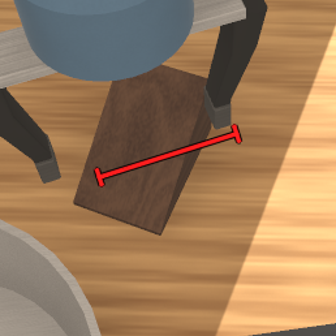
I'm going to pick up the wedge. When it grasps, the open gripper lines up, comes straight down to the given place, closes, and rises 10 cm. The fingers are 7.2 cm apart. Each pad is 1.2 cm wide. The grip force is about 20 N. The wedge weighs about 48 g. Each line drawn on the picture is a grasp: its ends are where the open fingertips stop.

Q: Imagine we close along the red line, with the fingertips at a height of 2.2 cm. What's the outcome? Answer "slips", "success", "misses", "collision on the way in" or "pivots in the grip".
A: slips
